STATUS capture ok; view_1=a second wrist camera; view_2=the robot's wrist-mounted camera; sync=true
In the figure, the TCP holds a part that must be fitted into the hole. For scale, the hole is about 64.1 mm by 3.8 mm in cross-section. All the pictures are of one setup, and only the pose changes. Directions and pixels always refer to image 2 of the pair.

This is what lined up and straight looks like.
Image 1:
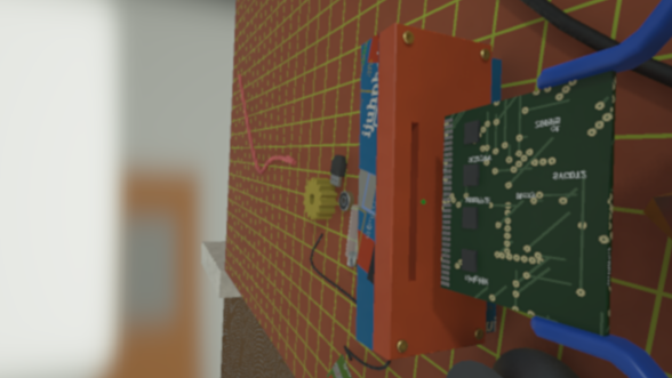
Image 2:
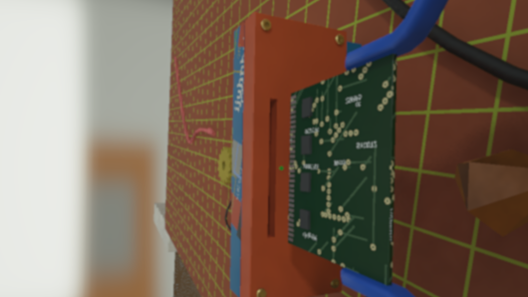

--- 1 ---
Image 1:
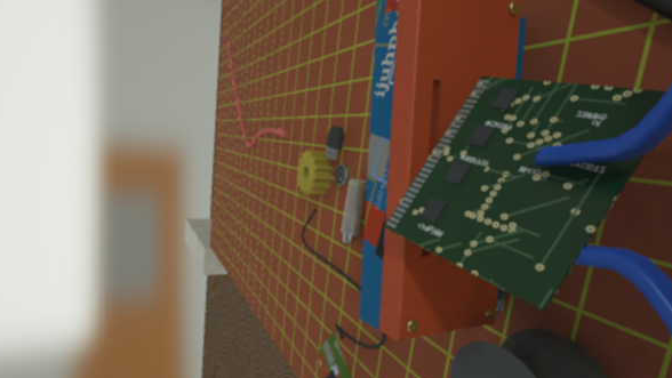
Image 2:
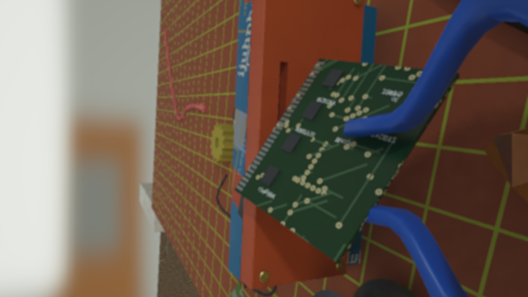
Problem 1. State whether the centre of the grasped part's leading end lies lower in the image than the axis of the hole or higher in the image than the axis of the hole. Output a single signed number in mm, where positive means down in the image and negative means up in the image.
-6.1
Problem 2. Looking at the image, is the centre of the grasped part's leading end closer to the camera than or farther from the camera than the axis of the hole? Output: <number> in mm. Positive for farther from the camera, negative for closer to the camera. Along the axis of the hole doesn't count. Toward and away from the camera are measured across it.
-4.0
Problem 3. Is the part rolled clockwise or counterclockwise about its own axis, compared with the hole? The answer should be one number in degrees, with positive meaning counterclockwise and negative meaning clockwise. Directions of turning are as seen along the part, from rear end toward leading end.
-29
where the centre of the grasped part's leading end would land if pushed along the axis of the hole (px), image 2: (271, 125)
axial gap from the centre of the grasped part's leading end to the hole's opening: 4.9 mm
